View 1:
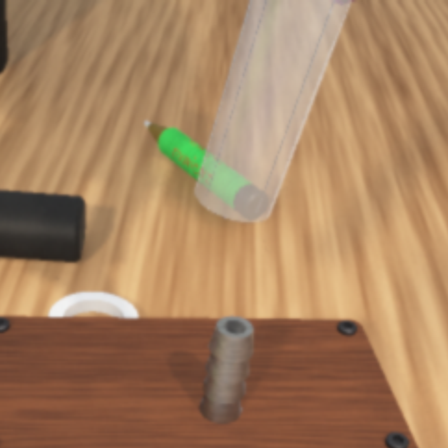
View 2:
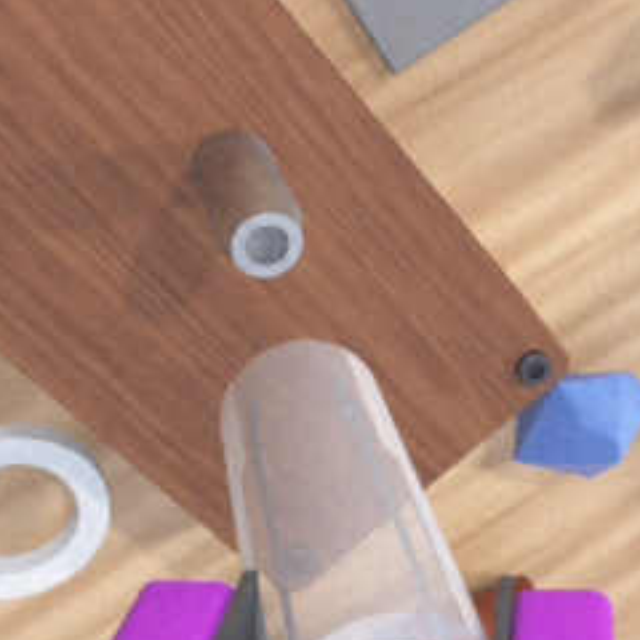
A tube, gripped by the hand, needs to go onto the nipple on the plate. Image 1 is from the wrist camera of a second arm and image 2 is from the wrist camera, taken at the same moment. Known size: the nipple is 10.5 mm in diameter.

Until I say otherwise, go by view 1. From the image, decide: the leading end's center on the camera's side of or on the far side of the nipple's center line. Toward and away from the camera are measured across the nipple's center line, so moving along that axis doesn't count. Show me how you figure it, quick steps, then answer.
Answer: View 1: leading end at (232, 202), nipple at (235, 326)
View 2: leading end at (301, 413), nipple at (267, 245)
Let g be the gap along the axis, d the offset away from view 1's camera, and s the offset to the right in view 1
s ≈ -4.8 mm
In view 1 it looks 24.2 mm out along the axis: 0.81 g + 0.58 d + 0.01 s = 24.2
In view 2 it looks -3.6 mm across the axis (right is positive): -1.0 d - 0.06 s = -3.6
Solving: g = 27.2 mm, d = 3.9 mm
Answer: far side
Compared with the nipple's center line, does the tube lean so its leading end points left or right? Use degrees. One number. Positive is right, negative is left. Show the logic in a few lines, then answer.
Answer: Leading end at (232, 202)
30 mm back along its center line: (286, 42)
If it were straight, that would be at (257, 36)
The difference has a component of 28.8 px right
At about 5.87 px/mm, that's 28.8 / 5.87 = 4.9 mm
Its tail end leans asin(4.9 / 30) = 9° that way, so its leading end points left
Answer: -9
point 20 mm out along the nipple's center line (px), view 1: (249, 246)
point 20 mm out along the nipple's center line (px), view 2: (303, 326)
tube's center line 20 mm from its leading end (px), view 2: (328, 507)
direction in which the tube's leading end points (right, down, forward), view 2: [-0.28, -0.25, 0.93]
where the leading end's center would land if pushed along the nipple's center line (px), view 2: (253, 293)
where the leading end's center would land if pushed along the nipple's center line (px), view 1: (215, 313)
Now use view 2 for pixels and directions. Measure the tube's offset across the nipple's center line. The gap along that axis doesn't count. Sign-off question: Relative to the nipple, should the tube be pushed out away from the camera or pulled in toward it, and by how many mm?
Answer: In toward the camera, 5.1 mm
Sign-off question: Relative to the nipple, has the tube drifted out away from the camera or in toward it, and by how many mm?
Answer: Out away from the camera, 5.1 mm
